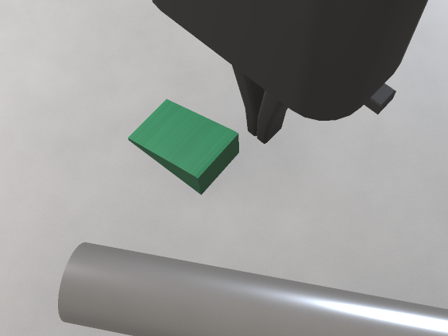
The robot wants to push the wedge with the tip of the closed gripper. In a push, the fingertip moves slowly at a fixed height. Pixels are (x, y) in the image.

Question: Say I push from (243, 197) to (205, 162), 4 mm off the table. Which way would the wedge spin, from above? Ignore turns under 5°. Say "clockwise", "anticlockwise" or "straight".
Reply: straight
